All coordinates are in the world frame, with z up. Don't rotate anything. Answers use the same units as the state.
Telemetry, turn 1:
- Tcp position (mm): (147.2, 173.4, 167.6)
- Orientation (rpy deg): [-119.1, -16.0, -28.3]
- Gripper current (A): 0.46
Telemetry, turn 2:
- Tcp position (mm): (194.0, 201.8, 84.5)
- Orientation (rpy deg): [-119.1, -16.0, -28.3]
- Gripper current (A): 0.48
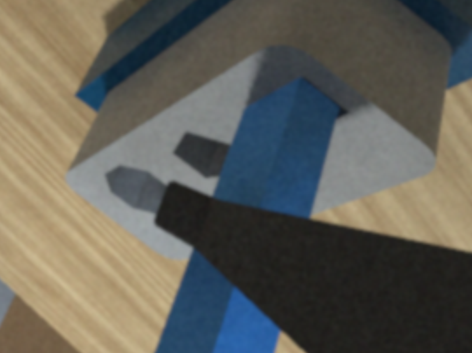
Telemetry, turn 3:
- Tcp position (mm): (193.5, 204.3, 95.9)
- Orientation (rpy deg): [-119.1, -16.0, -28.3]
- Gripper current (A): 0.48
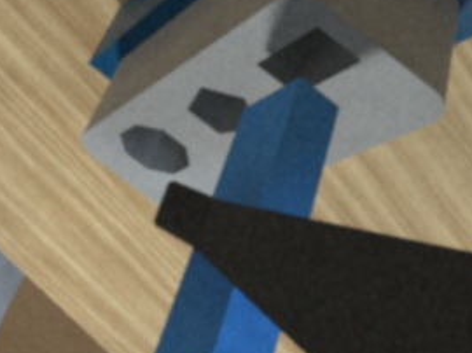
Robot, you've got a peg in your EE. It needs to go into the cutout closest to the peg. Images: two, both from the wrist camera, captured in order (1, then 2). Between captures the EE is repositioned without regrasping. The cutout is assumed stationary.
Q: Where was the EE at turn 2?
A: (194.0, 201.8, 84.5)

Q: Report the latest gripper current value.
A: 0.48 A

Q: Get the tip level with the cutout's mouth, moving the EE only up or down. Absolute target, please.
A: (193.5, 204.3, 84.3)
